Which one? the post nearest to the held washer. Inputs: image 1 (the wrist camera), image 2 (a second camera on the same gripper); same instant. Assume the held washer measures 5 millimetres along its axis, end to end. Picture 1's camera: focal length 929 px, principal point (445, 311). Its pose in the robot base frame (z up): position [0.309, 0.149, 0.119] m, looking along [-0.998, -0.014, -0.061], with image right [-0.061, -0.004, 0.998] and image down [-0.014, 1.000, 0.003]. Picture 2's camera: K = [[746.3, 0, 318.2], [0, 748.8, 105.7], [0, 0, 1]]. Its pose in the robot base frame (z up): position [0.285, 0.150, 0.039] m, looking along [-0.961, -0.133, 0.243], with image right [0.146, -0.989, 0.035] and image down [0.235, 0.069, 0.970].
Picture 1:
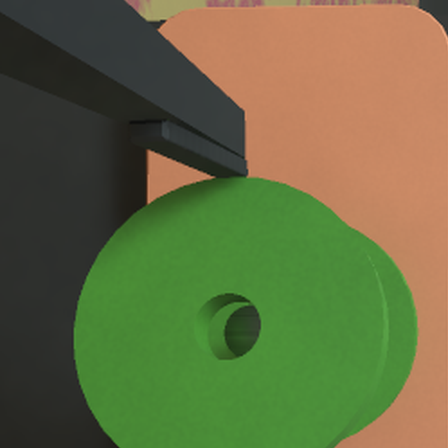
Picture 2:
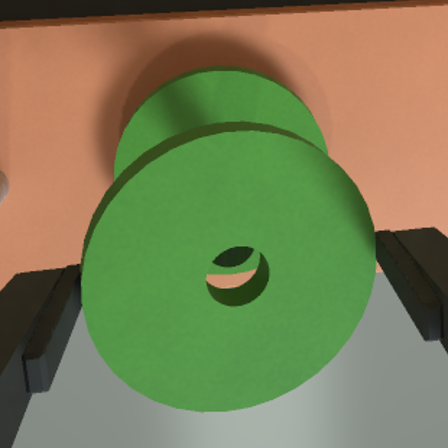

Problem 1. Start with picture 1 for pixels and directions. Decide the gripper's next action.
Tilt the held washer's back end 10° down in the image, pivoting on its leading end. Then slide it straight on.

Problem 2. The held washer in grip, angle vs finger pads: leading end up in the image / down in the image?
down
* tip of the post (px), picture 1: (251, 333)
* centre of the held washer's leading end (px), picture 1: (239, 333)
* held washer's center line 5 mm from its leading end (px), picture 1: (228, 327)
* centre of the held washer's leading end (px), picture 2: (229, 259)
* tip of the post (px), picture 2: (228, 243)
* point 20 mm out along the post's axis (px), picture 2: (234, 311)
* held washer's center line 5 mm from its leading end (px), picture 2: (237, 275)
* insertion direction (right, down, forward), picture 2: [-0.15, -0.24, 0.96]
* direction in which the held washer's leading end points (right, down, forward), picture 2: [-0.32, -0.22, 0.92]
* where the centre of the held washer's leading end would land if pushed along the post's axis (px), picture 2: (228, 242)
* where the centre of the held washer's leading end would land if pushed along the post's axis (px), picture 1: (251, 333)
